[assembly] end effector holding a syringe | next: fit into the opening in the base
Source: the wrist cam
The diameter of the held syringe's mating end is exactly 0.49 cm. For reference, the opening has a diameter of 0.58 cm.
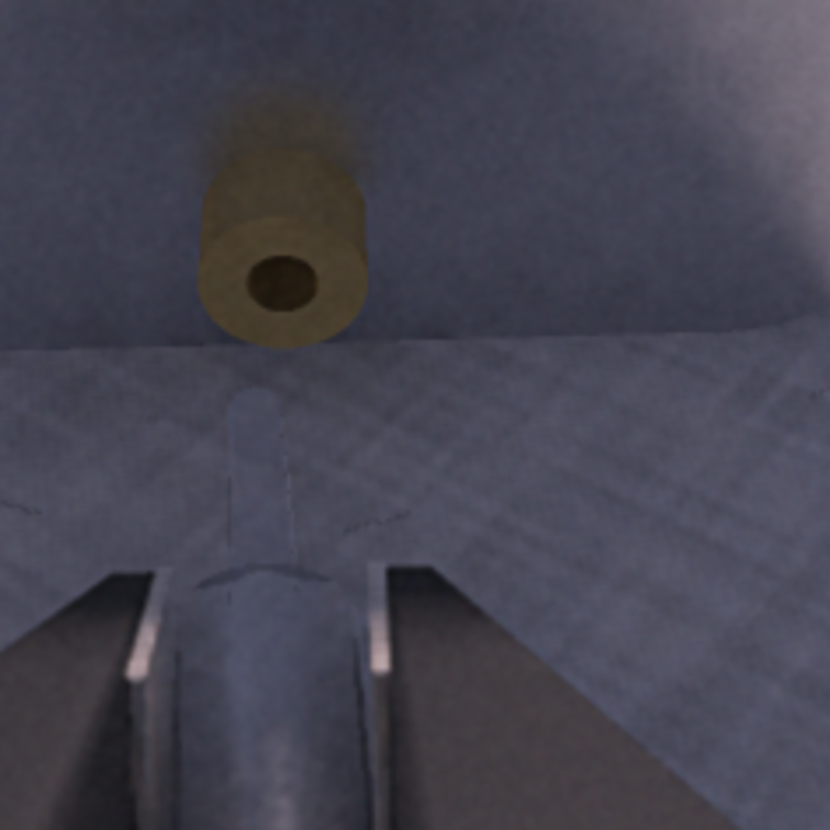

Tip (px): (255, 407)
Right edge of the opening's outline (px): (319, 284)
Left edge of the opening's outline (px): (245, 283)
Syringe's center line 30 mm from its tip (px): (268, 712)
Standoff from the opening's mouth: 11.1 mm
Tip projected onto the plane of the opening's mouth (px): (258, 313)
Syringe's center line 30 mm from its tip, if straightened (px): (246, 713)
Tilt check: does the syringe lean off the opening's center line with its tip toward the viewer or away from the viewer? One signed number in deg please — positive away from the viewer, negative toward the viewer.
0
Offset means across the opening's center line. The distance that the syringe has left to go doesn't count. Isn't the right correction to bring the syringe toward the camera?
Yes
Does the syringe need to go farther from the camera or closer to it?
Closer to the camera, by 3.1 mm.
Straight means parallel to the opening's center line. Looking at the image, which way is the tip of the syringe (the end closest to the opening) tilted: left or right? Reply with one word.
left
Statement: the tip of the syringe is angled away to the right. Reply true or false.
false
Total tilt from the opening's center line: 3°
